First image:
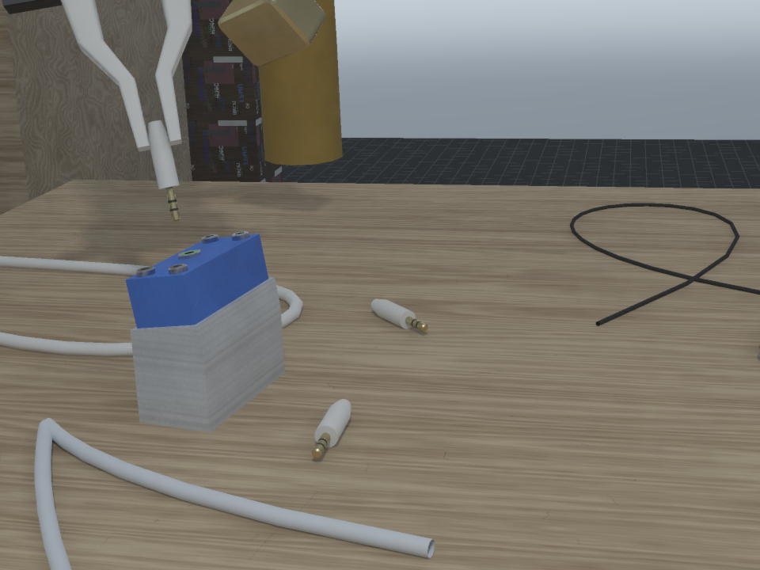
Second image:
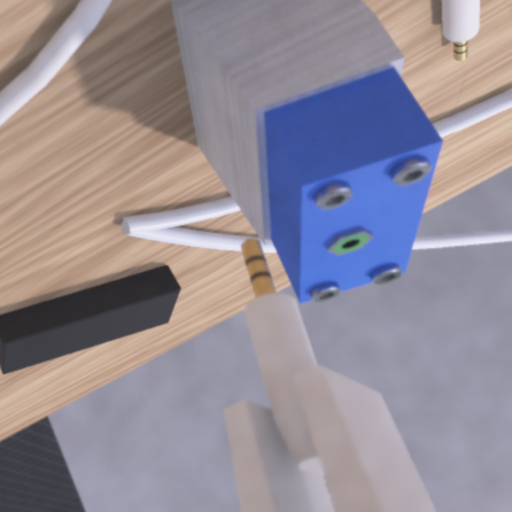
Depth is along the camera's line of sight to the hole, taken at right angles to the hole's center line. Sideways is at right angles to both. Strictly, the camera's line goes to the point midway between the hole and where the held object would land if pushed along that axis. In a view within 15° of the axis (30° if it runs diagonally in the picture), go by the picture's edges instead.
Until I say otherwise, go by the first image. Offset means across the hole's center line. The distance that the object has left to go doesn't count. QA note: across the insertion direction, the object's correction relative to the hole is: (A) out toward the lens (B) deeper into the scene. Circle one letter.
A

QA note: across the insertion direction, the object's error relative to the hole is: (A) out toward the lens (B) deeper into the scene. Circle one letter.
B

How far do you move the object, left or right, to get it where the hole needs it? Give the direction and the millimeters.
2.1 mm right

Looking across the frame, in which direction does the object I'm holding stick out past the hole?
To the left.

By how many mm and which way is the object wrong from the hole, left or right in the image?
2.1 mm left

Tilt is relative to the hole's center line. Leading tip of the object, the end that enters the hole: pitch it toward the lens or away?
Away
